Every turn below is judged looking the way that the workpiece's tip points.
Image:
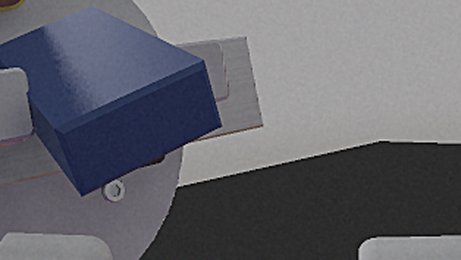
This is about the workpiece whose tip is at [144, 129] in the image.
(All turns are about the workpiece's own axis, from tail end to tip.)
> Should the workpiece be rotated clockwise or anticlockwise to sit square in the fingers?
anticlockwise
